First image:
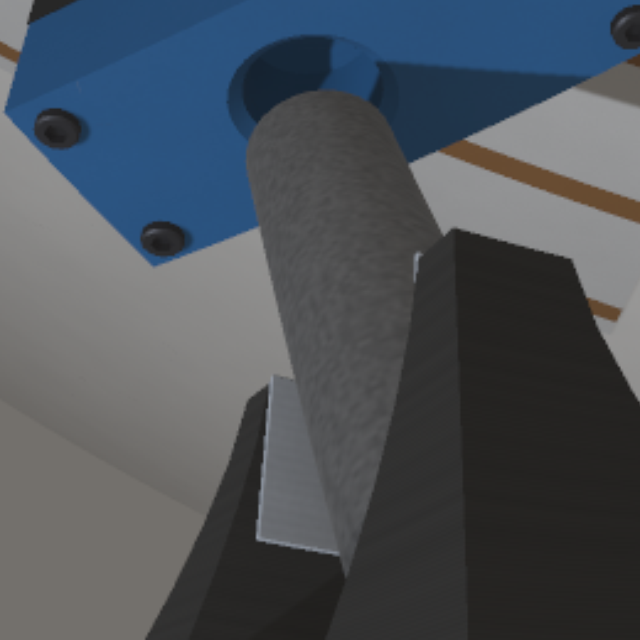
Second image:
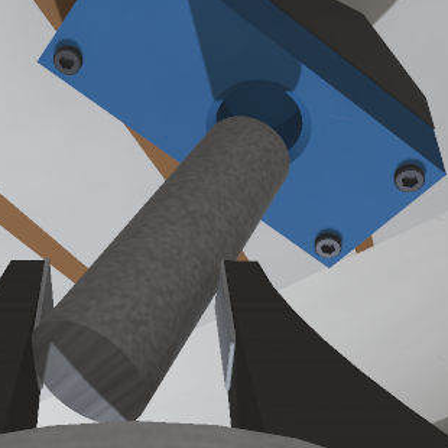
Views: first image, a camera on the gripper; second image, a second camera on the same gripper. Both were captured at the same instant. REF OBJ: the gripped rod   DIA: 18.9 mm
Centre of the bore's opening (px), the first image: (313, 101)
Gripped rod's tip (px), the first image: (320, 155)
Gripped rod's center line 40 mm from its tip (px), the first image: (391, 353)
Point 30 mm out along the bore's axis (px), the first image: (323, 266)
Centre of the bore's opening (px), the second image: (257, 127)
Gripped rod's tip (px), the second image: (245, 157)
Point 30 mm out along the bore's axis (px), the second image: (247, 204)
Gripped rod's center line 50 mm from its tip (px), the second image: (137, 304)
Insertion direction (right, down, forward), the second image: [0.20, -0.55, 0.81]
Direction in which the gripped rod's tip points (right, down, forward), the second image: [0.44, -0.49, 0.75]
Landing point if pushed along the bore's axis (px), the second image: (250, 128)
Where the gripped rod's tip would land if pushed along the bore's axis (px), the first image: (316, 91)
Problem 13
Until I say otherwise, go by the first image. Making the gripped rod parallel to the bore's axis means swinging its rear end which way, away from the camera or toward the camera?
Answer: Away
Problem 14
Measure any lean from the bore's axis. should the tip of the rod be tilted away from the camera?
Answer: no
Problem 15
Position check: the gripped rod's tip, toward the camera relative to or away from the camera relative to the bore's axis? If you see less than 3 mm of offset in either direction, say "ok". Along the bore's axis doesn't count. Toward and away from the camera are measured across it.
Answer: ok
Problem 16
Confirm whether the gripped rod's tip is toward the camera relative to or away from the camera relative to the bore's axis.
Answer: Toward
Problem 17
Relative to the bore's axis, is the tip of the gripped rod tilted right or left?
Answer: Left
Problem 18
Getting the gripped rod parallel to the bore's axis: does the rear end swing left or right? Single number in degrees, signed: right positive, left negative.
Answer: -8
